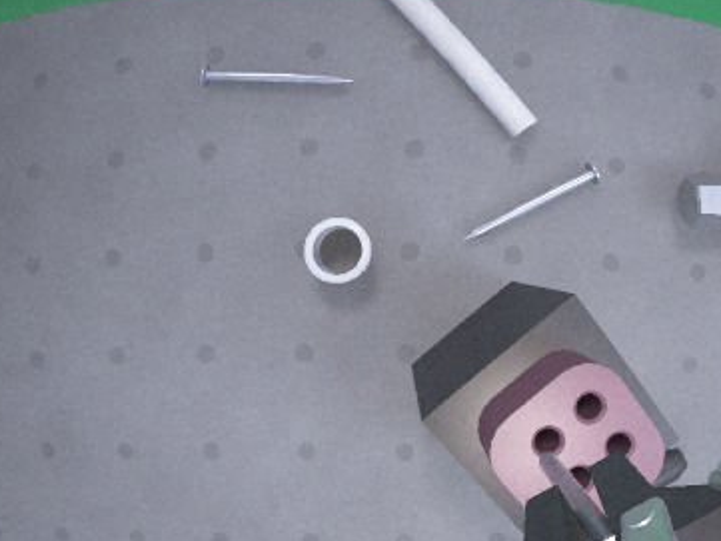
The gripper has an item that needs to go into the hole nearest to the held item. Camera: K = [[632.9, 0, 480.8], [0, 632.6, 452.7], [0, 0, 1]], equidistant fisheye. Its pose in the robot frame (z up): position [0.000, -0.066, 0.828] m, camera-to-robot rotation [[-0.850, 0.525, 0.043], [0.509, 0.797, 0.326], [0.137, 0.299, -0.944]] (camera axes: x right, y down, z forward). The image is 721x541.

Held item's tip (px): [542, 453]
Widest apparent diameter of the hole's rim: 27 px
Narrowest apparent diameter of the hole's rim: 25 px
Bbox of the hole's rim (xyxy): [535, 429, 561, 455]
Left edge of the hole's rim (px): [535, 442]
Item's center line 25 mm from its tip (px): [566, 486]
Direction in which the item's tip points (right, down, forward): [-0.12, -0.27, 0.96]
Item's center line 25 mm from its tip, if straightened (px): [569, 489]
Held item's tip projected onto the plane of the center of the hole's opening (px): [541, 452]
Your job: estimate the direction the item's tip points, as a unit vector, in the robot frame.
[0.00, 0.04, -1.00]
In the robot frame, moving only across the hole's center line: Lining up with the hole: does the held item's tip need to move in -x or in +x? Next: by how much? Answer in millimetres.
2.8 mm -x
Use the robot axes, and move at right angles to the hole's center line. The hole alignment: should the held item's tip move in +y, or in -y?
-y
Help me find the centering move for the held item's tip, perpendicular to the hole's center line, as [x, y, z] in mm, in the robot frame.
[-2.8, -1.4, 0.0]
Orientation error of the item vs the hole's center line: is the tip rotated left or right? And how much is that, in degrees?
1° right
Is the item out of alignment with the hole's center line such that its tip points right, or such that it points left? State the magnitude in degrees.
1° right
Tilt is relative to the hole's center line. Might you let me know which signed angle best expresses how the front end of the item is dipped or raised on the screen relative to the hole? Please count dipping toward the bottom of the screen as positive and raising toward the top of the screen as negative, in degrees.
+2°
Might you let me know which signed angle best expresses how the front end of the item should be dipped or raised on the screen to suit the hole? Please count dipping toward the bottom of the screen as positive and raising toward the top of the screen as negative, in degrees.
-2°
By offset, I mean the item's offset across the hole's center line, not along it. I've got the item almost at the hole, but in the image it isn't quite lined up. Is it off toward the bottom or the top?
bottom
